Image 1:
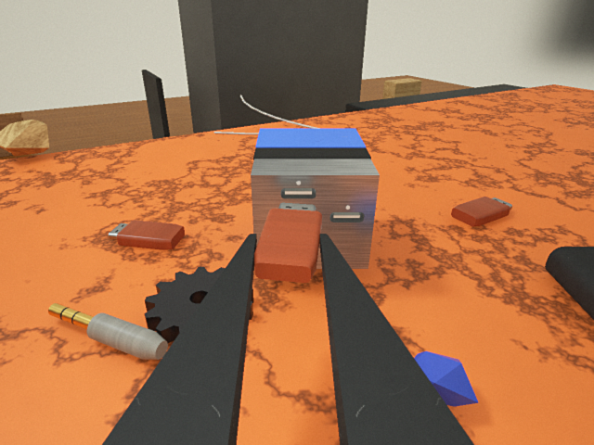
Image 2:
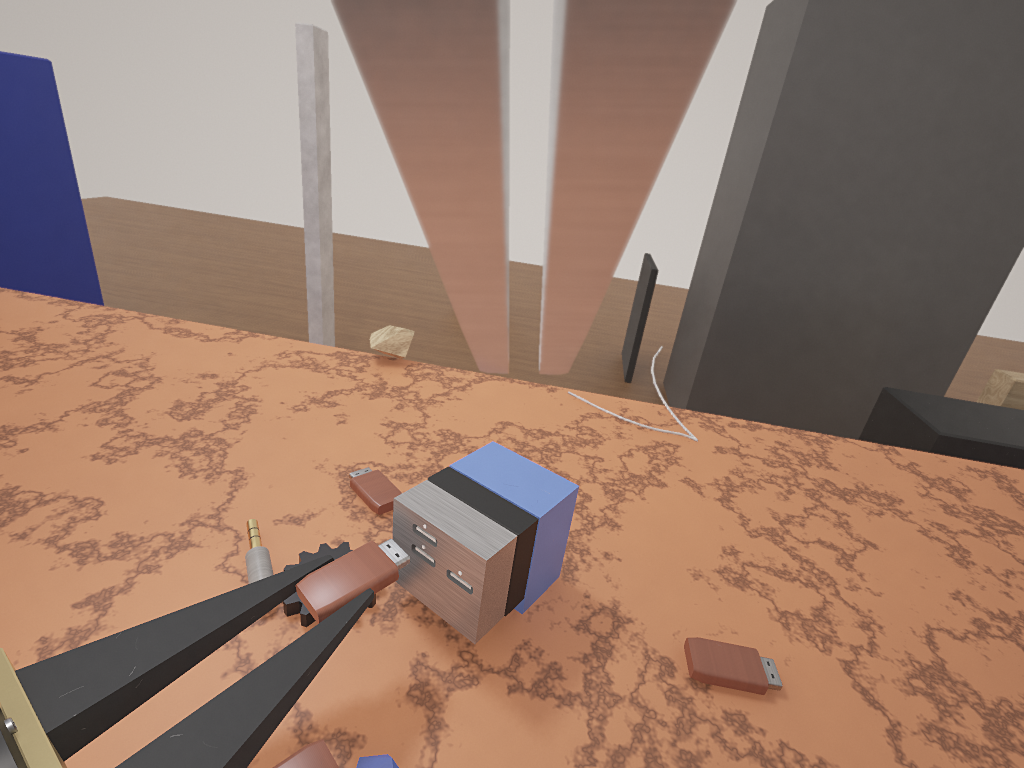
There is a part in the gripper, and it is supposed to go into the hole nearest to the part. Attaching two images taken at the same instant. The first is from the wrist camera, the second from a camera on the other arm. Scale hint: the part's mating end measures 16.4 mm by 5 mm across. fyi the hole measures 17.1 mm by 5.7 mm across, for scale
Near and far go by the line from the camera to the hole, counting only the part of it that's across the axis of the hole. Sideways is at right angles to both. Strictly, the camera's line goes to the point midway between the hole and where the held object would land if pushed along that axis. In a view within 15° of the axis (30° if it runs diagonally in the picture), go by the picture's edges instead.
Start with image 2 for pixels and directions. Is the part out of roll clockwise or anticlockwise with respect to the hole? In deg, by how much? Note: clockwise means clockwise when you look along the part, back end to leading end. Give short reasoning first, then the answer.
Across its leading end, its midline runs from (390, 540) to (410, 560)
Matched to the hole, that would run from (390, 540) to (410, 560)
So it's rolled about 0°
Final answer: 0°
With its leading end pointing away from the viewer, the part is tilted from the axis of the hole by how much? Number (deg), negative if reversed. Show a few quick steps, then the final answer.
If it were straight, the part would be seen about 60° from end-on
It's seen about 68° from end-on
Its back end leans 68 - 60 = 8° away from the viewer, so its leading end points toward the viewer
Final answer: -8
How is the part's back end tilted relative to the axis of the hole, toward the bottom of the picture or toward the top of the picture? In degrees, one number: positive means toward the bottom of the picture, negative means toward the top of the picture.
-4
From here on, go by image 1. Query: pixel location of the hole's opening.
(298, 193)
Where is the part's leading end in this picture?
(297, 208)
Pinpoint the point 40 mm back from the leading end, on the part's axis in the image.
(284, 263)
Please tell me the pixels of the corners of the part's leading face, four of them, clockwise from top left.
(279, 202), (316, 204), (315, 213), (279, 211)
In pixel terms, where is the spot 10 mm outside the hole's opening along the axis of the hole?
(299, 202)
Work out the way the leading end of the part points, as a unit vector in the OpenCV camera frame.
[0.14, -0.55, 0.83]
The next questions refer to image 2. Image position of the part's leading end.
(400, 550)
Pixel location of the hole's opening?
(424, 535)
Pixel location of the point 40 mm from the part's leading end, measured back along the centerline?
(319, 597)
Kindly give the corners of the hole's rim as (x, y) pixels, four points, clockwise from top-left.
(412, 522), (437, 539), (436, 548), (412, 531)
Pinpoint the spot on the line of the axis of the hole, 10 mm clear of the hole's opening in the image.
(409, 545)
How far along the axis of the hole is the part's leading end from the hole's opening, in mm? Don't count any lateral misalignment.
14.9 mm
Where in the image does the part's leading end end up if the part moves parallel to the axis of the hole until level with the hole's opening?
(423, 535)
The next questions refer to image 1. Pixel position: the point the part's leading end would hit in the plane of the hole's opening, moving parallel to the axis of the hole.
(297, 194)
